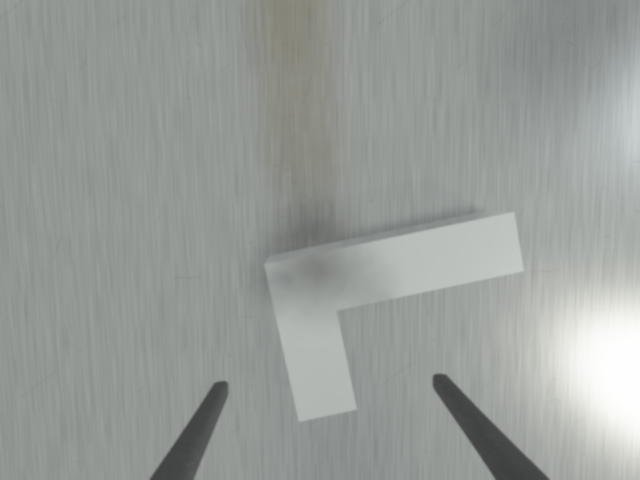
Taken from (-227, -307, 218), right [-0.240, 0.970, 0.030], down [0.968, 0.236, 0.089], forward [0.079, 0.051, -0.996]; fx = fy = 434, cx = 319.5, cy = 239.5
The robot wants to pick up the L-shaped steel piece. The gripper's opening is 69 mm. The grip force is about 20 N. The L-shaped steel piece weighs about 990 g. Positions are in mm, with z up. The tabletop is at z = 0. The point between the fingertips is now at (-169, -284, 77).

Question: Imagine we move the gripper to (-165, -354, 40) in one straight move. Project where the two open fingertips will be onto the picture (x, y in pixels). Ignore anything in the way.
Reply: (73, 322) and (242, 317)

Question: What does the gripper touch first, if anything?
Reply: Nothing

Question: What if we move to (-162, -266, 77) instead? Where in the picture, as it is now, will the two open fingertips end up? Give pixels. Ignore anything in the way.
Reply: (275, 418) and (476, 411)

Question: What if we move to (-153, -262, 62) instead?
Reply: (282, 423) and (464, 416)

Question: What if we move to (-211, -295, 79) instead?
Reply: (221, 260) and (434, 254)
